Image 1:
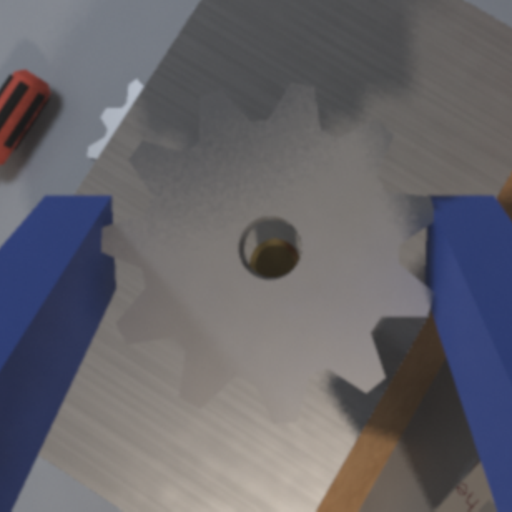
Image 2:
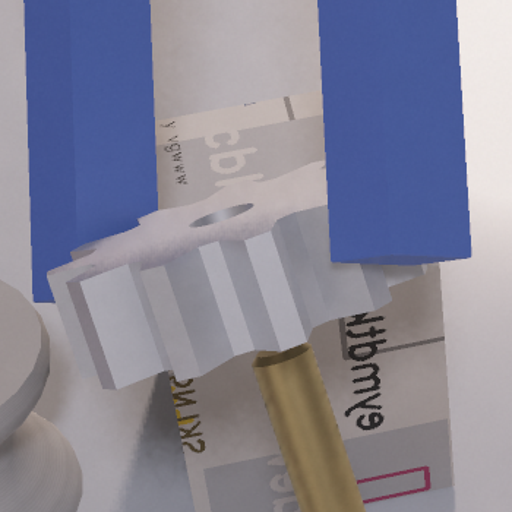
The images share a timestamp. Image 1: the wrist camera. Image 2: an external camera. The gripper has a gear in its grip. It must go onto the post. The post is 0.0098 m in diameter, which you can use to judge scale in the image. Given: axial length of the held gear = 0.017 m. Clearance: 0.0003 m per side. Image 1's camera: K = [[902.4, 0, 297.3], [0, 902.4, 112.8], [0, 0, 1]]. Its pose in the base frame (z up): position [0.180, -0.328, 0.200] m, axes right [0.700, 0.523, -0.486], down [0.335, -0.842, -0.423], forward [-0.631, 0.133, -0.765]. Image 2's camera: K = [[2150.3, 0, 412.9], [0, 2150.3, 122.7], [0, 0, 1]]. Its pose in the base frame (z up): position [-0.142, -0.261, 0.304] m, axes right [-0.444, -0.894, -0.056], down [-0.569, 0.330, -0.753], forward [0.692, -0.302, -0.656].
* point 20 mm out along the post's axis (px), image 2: (239, 227)
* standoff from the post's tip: 6.2 mm
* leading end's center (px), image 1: (272, 248)
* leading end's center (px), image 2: (255, 317)
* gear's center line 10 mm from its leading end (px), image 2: (235, 257)
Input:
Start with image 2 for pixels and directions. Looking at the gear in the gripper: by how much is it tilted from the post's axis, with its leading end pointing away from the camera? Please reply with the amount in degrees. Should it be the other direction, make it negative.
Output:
0
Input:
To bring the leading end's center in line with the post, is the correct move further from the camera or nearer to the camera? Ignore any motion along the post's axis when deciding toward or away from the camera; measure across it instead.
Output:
further
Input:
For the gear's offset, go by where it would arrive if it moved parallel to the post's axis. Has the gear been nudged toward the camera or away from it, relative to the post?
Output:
Toward it
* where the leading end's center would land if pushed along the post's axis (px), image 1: (273, 248)
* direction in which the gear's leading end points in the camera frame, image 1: [0.00, 0.16, 0.99]
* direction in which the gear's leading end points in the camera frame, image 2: [0.30, 0.94, 0.14]
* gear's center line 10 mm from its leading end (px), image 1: (271, 248)
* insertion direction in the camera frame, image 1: [0.00, 0.16, 0.99]
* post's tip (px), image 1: (274, 264)
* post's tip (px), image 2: (279, 348)
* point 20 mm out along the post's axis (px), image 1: (272, 265)
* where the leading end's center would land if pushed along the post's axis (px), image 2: (268, 355)
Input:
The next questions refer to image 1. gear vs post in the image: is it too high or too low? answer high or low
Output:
high
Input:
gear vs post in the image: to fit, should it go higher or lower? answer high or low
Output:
low
